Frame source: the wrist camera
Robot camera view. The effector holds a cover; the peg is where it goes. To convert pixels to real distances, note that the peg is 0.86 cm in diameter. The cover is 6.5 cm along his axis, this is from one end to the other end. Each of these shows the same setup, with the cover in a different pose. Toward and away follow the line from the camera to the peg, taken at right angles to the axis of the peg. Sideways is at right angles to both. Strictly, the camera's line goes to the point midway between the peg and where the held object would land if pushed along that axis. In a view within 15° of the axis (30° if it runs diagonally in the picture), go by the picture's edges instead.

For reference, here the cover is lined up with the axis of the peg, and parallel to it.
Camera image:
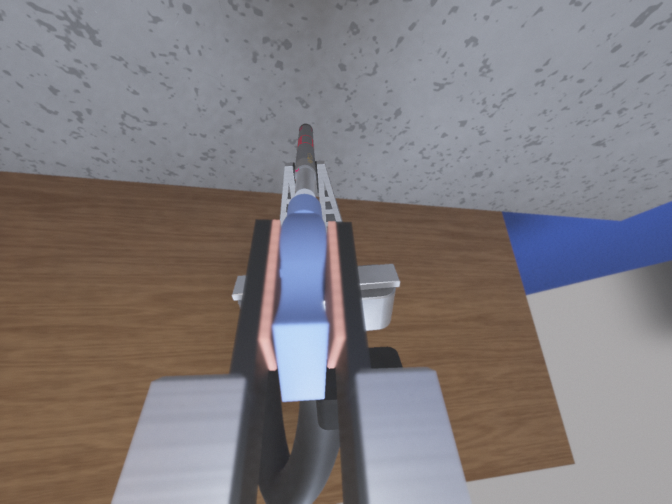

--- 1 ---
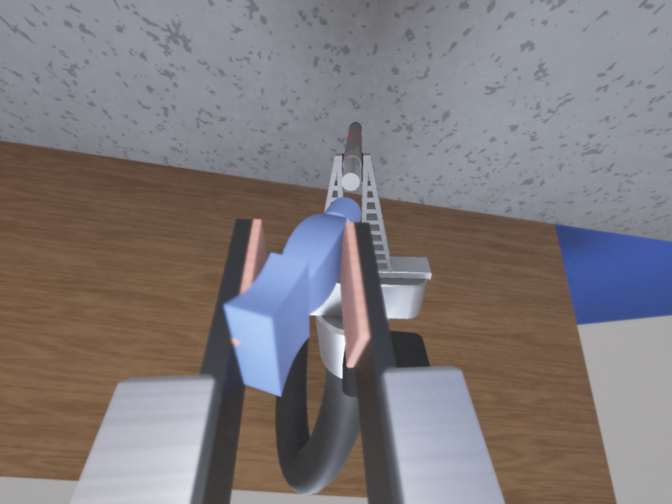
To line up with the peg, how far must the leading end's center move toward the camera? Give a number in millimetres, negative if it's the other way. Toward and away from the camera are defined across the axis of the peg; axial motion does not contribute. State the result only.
0.9
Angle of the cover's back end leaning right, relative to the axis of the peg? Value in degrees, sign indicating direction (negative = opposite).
-12.4
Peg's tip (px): x=350, y=182

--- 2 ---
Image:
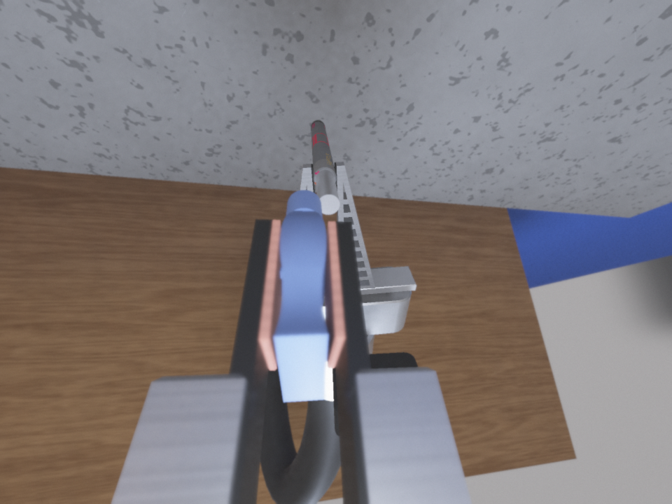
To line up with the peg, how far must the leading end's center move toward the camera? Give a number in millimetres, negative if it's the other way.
-1.2
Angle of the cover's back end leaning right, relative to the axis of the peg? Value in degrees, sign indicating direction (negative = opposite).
-0.1
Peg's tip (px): x=328, y=204

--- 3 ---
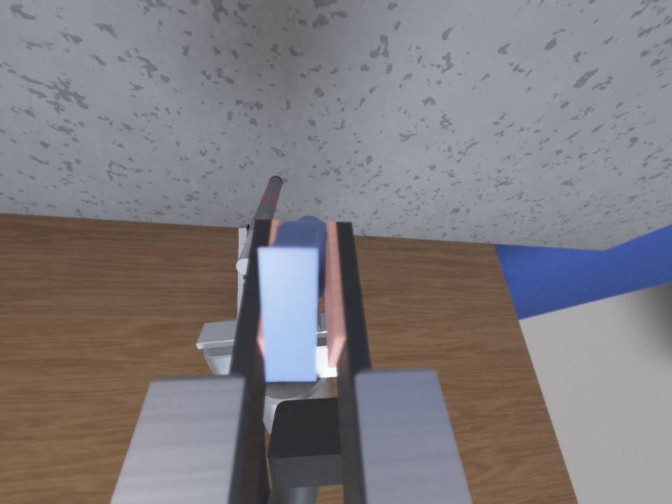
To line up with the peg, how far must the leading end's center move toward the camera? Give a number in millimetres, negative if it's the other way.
-25.8
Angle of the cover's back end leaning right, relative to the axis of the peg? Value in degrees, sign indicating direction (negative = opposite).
-6.0
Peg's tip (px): x=246, y=267

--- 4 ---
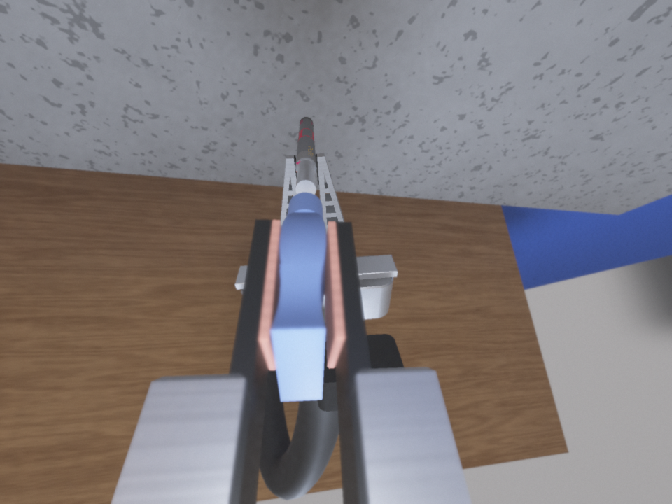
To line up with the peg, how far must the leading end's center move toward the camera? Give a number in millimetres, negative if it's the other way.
0.0
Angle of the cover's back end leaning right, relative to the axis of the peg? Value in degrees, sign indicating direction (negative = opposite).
-0.7
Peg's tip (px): x=305, y=189

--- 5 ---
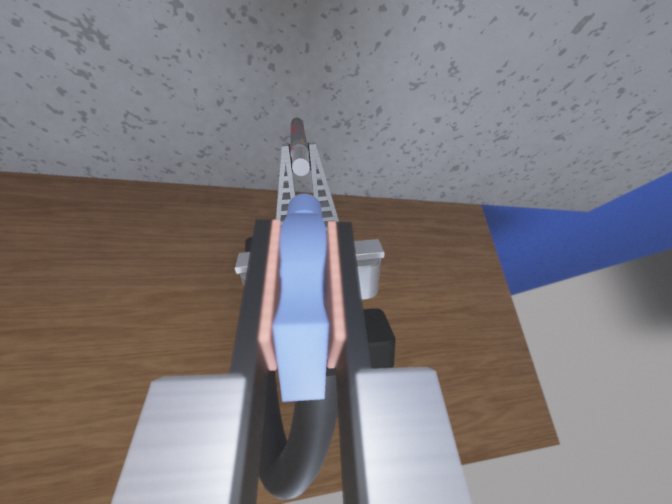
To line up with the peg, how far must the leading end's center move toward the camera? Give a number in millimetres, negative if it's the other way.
3.7
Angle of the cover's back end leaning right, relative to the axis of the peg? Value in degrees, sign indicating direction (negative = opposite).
-2.7
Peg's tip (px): x=300, y=167

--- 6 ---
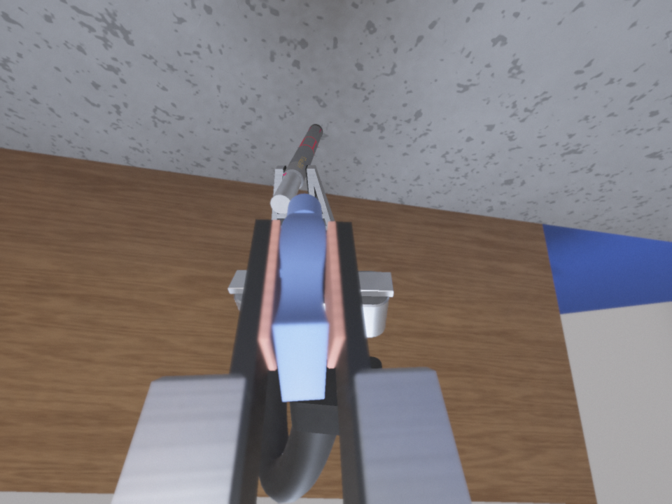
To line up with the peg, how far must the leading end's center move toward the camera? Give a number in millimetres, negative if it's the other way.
-6.8
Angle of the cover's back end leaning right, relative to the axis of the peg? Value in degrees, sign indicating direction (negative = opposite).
6.9
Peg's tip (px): x=281, y=204

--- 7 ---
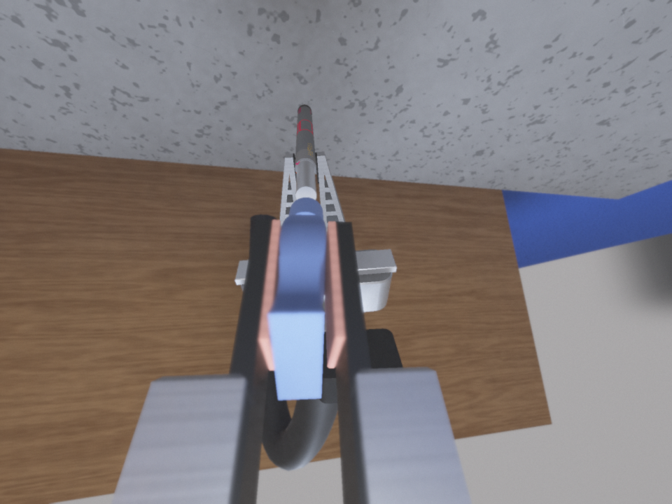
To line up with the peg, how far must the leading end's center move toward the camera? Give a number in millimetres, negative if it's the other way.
0.0
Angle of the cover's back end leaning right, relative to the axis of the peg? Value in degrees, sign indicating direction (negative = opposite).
-1.7
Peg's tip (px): x=306, y=195
